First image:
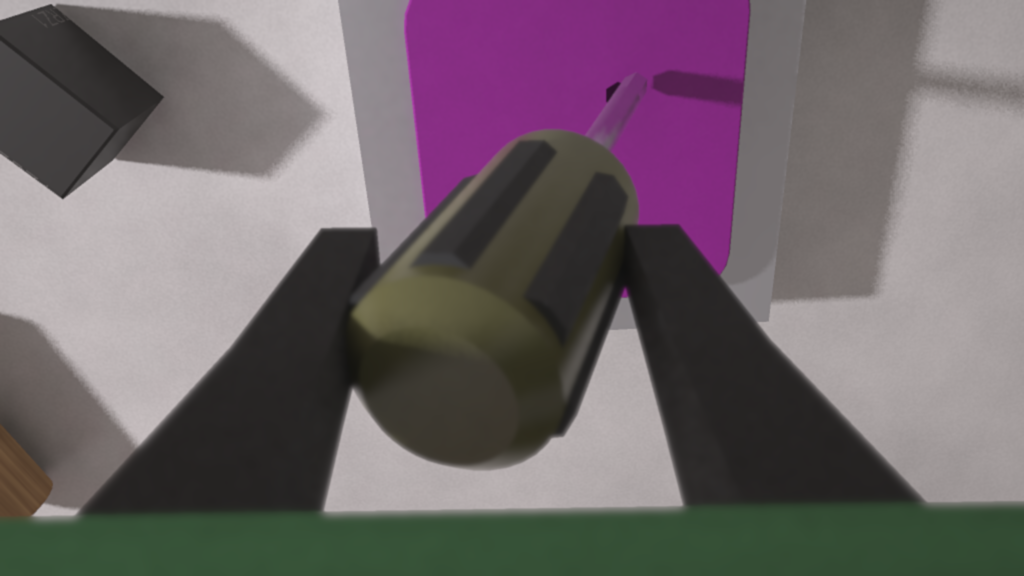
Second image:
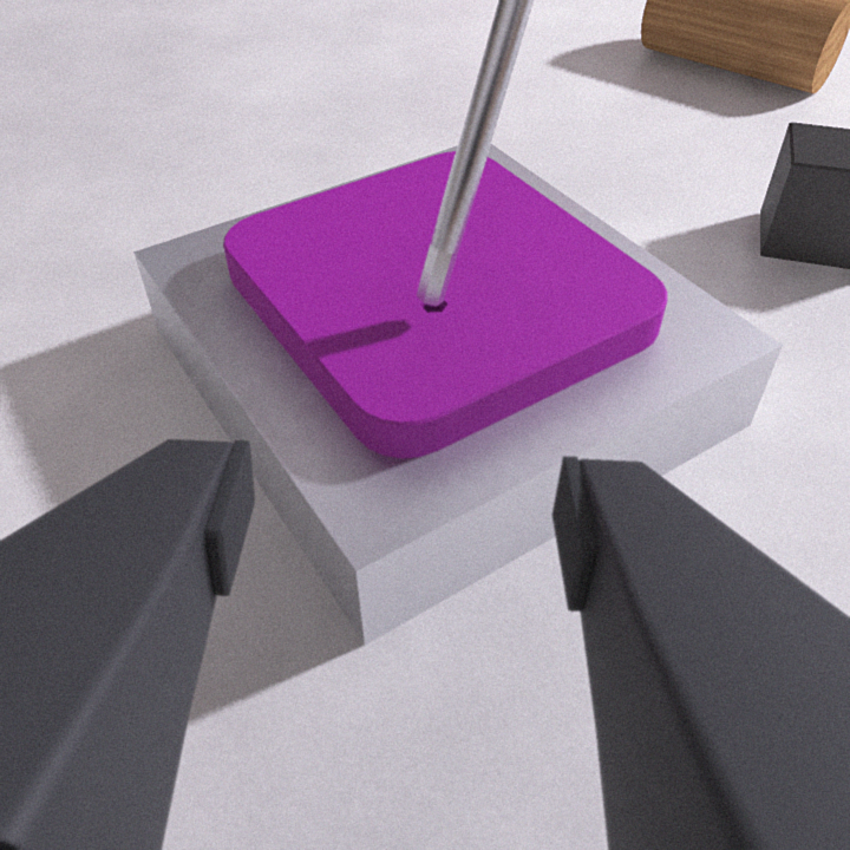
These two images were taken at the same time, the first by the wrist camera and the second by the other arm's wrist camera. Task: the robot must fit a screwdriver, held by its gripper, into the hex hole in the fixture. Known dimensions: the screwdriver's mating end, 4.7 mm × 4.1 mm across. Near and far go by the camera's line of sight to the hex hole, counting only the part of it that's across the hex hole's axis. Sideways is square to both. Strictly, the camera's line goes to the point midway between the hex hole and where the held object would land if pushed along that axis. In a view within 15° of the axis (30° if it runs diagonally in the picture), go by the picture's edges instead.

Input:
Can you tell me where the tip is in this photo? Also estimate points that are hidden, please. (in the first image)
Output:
(635, 84)
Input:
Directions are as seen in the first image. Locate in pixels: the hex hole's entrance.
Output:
(617, 94)
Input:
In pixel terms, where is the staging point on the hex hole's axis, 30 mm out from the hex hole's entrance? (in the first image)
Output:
(643, 144)
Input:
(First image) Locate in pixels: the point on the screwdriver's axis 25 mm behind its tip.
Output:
(609, 126)
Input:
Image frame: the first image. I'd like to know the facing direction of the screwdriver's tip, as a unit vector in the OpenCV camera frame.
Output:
[0.30, -0.48, 0.82]
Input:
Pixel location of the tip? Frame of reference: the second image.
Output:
(429, 300)
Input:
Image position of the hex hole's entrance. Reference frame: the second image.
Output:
(433, 304)
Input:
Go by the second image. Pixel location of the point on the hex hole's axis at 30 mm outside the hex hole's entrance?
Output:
(434, 145)
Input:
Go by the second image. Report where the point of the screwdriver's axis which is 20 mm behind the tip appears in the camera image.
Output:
(461, 188)
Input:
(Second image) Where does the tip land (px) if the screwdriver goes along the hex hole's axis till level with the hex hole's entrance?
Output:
(429, 318)
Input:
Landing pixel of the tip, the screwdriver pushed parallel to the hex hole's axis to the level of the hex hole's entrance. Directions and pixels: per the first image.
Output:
(632, 79)
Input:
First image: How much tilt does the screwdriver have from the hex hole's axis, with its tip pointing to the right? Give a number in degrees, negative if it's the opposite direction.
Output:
16
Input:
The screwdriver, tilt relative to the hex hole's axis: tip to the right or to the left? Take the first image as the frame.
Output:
right
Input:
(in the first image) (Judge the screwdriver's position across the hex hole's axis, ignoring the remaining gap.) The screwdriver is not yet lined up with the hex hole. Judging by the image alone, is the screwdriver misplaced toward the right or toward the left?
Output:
Toward the right
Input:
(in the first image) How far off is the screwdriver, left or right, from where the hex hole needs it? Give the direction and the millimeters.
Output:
3.8 mm right
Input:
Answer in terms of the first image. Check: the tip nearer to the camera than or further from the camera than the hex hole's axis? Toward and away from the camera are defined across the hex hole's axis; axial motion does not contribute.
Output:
nearer
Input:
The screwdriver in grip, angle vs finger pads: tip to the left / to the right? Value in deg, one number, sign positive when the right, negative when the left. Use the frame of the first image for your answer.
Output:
18
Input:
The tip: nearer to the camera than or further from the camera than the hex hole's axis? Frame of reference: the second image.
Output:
nearer
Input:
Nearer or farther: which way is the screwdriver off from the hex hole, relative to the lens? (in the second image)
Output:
Nearer
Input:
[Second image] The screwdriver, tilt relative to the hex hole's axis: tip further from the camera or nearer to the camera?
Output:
nearer
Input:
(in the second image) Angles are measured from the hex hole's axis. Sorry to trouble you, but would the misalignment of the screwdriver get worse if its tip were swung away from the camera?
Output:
No
